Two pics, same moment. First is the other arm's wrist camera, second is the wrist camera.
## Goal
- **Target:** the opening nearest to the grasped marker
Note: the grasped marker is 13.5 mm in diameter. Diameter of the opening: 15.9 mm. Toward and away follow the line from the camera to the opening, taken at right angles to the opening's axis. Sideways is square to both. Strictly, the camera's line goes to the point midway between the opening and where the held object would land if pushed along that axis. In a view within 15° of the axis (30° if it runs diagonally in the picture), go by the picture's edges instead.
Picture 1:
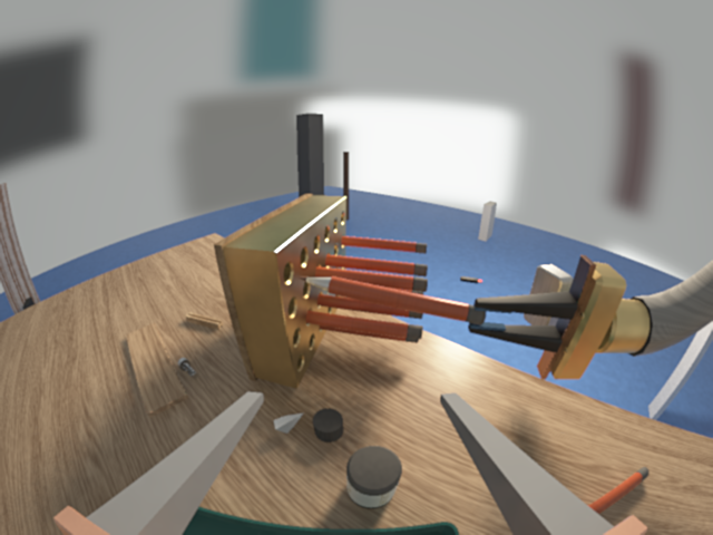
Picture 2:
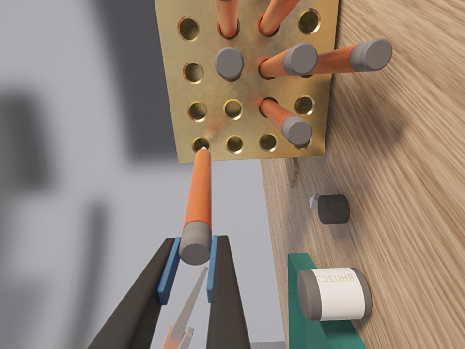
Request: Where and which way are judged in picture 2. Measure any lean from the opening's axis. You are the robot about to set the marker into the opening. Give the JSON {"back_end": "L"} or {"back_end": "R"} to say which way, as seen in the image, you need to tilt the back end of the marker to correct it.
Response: {"back_end": "L"}
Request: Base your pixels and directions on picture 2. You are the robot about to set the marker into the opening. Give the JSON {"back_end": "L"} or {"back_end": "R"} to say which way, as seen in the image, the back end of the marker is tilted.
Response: {"back_end": "R"}
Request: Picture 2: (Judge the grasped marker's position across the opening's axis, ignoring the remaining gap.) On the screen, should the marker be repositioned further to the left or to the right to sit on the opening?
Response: It should be repositioned further to the left.
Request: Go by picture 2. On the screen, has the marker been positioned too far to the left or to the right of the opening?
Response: It has been positioned too far to the right.
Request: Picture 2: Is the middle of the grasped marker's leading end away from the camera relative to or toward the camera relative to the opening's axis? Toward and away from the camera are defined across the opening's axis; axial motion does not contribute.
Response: toward
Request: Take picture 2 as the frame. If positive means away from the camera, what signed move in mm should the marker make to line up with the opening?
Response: +3.1 mm
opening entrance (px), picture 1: (288, 272)
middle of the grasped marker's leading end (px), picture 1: (299, 278)
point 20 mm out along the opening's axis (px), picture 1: (311, 275)
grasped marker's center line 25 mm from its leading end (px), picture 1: (328, 284)
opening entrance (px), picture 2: (201, 146)
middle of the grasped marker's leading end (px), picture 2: (204, 147)
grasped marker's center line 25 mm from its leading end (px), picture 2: (203, 155)
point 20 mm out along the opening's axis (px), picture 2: (198, 151)
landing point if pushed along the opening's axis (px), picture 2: (205, 144)
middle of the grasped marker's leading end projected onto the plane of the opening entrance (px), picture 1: (289, 276)
